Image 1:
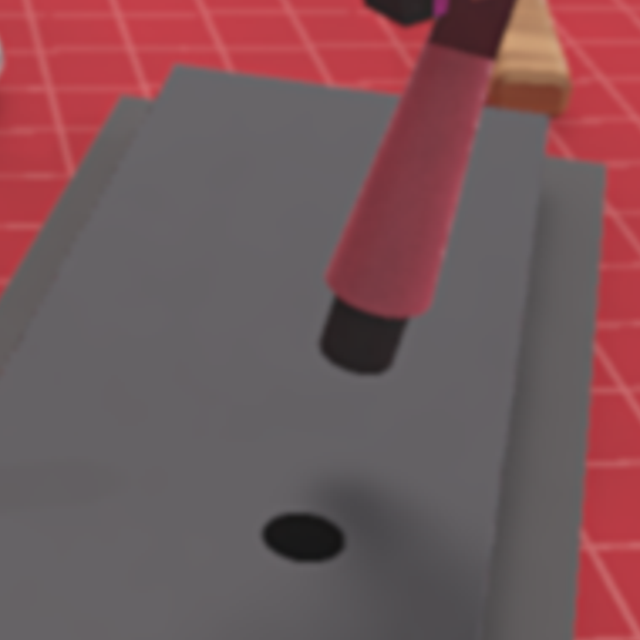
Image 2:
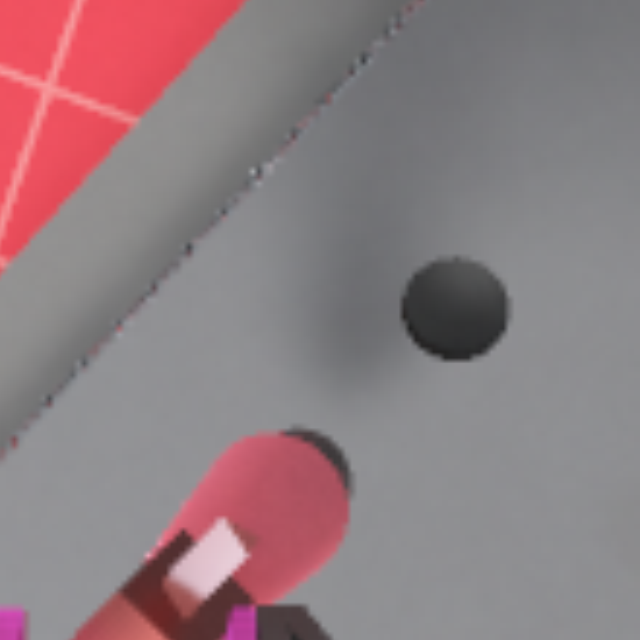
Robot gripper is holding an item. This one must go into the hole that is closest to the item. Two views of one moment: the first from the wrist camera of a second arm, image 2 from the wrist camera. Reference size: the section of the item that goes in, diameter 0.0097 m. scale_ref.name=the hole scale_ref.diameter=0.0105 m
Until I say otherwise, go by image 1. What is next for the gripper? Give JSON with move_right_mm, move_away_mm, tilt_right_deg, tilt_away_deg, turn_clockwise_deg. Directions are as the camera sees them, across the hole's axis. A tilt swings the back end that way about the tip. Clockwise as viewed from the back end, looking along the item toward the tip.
{"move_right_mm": -2.9, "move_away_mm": -17.9, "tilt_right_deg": -9, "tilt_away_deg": -3, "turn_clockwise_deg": 0}
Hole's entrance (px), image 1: (303, 537)
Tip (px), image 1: (354, 355)
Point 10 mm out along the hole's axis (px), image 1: (313, 472)
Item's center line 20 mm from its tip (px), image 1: (402, 215)
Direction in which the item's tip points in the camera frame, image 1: [-0.19, 0.79, 0.58]
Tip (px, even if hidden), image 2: (302, 478)
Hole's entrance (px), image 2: (455, 309)
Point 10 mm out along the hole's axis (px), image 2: (451, 336)
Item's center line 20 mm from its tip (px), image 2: (244, 538)
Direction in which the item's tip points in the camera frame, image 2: [0.30, -0.12, 0.95]
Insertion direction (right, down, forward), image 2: [0.15, -0.18, 0.97]
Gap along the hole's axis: 16.3 mm
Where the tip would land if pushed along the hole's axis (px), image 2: (319, 425)
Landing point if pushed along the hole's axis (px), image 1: (338, 460)
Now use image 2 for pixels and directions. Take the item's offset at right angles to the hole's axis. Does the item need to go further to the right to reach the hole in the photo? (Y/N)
Y
